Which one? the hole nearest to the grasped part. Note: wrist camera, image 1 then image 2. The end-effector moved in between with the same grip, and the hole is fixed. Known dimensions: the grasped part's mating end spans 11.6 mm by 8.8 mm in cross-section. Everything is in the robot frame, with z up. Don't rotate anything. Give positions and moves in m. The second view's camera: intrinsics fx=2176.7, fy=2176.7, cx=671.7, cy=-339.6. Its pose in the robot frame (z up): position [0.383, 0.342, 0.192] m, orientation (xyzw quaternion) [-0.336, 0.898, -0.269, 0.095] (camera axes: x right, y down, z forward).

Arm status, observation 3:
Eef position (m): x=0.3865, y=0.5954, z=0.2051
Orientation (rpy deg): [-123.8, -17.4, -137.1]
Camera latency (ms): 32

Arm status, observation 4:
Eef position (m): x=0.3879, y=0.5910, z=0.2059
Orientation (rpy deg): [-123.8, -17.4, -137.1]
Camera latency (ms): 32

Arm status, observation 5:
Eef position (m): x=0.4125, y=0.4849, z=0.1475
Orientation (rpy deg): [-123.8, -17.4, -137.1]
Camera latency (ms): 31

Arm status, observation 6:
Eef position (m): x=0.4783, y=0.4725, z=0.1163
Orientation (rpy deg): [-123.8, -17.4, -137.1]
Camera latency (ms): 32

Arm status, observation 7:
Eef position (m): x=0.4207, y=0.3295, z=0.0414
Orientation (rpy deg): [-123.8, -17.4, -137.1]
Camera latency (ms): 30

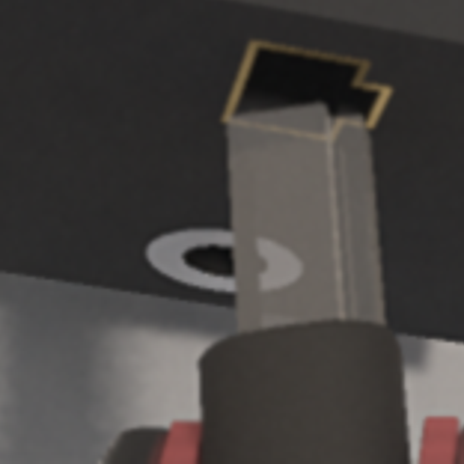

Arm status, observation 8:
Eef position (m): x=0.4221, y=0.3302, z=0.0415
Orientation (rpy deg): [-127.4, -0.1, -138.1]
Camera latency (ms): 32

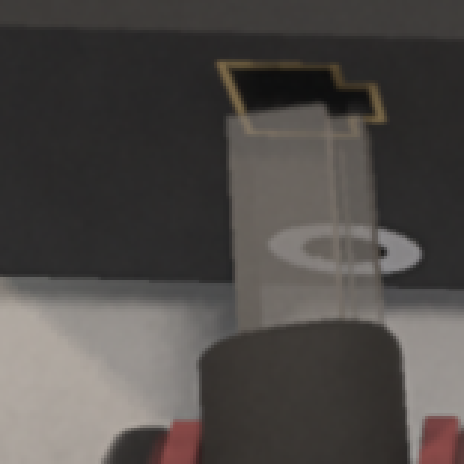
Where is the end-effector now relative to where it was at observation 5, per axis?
x=0.0096, y=-0.1547, z=-0.1060
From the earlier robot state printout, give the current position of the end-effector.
x=0.4221, y=0.3302, z=0.0415
